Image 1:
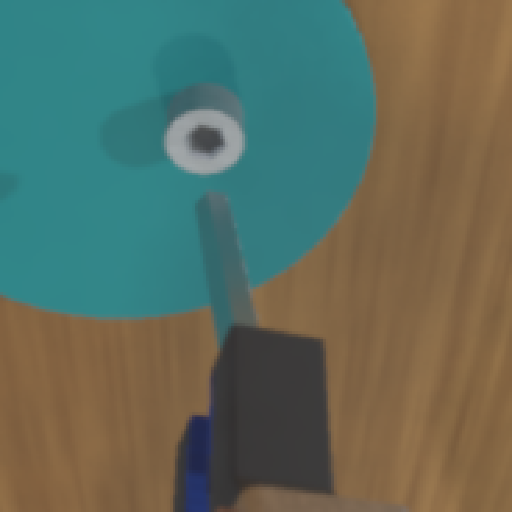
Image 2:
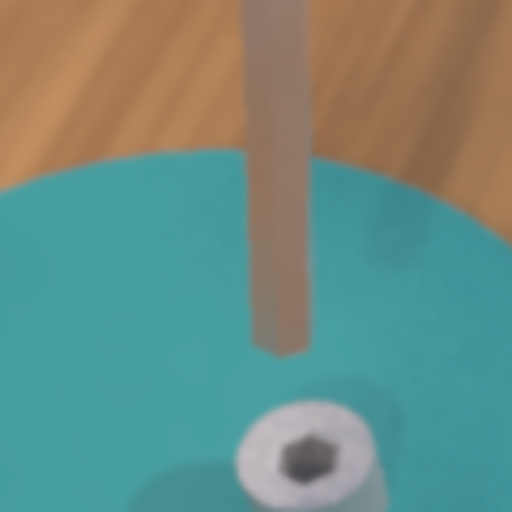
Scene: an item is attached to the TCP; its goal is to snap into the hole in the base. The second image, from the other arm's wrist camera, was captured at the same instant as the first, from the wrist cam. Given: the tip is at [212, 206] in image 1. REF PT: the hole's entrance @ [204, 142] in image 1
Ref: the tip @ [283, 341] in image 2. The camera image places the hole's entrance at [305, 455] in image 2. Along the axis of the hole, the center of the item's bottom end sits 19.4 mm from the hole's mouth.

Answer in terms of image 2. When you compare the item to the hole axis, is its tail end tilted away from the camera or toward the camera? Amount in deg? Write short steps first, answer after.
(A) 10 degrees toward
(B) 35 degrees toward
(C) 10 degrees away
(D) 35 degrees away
Tip at [283, 341]
30 mm back along its center line: [277, 88]
If it were straight, that would be at [218, 134]
The difference has a component of 38.4 px away from the camera
At about 7.7 px/mm, that's 38.4 / 7.7 = 5.0 mm
Its tail end leans asin(5.0 / 30) = 10° that way, so its tip points toward the camera
Final answer: C
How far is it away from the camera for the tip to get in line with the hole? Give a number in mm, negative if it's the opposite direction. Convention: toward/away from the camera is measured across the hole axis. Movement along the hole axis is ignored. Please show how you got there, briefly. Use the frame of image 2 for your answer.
Image 2: tip at [283, 341], hole at [305, 455]
Image 1: tip at [212, 206], hole at [204, 142]
Let g be the gap along the axis, d the offset away from image 2's camera, and s the offset to the right in image 2
s ≈ 1.3 mm
In image 2 it looks 11.7 mm out along the axis: 0.64 g + 0.77 d = 11.7
In image 1 it looks 11.1 mm out along the axis: 0.58 g - 0.65 d - 0.49 s = 11.1
Solving: g = 19.3 mm, d = -0.8 mm
Final answer: +0.8
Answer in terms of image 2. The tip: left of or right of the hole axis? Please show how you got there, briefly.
Tip at [283, 341], hole at [305, 455]
Gap along the axis ≈ 19.4 mm
Pushed straight in, it lands at [319, 457]
Its miss has a component of 12.6 px right
Scale that way ≈ 9.36 px/mm
Offset = 12.6 / 9.36 = 1.3 mm
Final answer: Right
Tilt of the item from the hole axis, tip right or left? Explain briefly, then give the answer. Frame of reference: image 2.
Tip at [283, 341]
30 mm back along its center line: [277, 88]
If it were straight, that would be at [218, 134]
The difference has a component of 70.0 px right
At about 10.65 px/mm, that's 70.0 / 10.65 = 6.6 mm
Its tail end leans asin(6.6 / 30) = 13° that way, so its tip points left
Final answer: Left
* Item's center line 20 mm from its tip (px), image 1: [223, 257]
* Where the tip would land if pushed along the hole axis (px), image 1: [213, 141]
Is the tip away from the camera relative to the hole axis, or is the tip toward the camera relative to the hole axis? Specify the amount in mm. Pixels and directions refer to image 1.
0.1 mm toward
